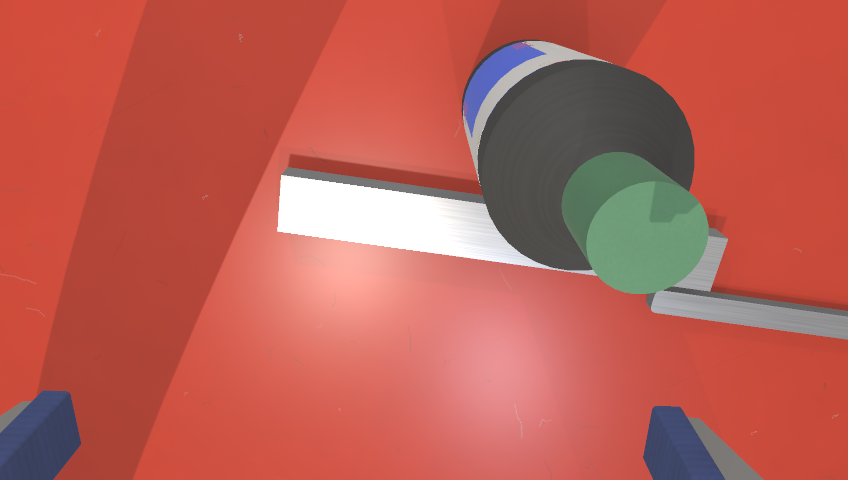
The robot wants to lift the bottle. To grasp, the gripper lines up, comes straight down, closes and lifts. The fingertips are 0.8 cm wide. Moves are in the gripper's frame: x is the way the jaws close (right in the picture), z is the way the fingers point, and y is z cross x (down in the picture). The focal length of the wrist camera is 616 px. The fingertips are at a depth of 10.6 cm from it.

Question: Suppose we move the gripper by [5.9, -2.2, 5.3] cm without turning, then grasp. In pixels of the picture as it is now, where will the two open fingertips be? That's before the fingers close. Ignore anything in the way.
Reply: [427, 210] and [836, 220]

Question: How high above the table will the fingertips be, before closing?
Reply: 18.7 cm

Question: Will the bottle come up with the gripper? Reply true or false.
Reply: true
